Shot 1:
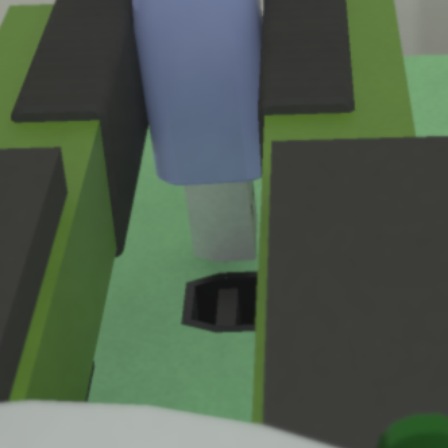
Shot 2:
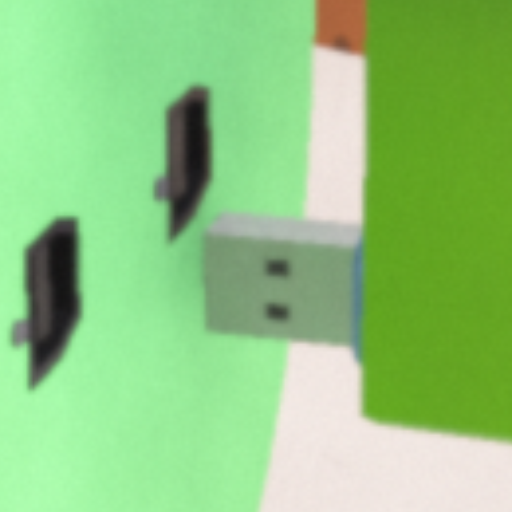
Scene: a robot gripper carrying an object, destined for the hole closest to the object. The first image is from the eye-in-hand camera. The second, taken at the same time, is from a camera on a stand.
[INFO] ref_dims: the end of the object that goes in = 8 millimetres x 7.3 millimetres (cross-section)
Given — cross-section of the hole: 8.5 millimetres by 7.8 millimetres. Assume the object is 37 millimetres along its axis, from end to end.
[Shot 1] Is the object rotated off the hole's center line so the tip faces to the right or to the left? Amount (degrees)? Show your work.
Tip at [226, 241]
30 mm back along its center line: [199, 20]
If it were straight, that would be at [204, 19]
The difference has a component of 5.7 px to the left
At about 9.32 px/mm, that's 5.7 / 9.32 = 0.6 mm
Its tail end leans asin(0.6 / 30) = 1° that way, so its tip points to the right
Answer: 1° right
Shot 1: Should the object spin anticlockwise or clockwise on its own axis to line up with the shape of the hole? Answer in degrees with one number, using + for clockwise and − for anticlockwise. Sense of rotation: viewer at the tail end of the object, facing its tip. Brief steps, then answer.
Across its tip, its midline runs from [196, 243] to [256, 240]
Matched to the hole, that would run from [196, 243] to [256, 240]
So it's rolled about 0°
Answer: 0
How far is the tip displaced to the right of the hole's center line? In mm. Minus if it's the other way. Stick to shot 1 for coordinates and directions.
0.7
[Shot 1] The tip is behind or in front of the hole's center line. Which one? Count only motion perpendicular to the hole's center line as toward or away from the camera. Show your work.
Shot 1: tip at [226, 241], hole at [226, 301]
Shot 2: tip at [218, 264], hole at [188, 156]
Let g be the gap along the axis, d the offset away from shot 1's camera, and s the offset to the right in shot 1
s ≈ 0.7 mm
In shot 1 it looks 7.0 mm out along the axis: 0.77 g + 0.64 d = 7.0
In shot 2 it looks 7.8 mm across the axis (down is positive): 0.88 d + 0.47 s = 7.8
Solving: g = 2.0 mm, d = 8.5 mm
Answer: behind
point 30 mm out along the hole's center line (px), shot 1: [203, 74]
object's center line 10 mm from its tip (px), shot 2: [348, 277]
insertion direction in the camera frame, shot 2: [-0.89, -0.14, 0.43]
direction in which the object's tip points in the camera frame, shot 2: [-0.90, -0.12, 0.41]
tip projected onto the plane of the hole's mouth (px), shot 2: [191, 261]
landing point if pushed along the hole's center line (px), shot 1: [227, 255]
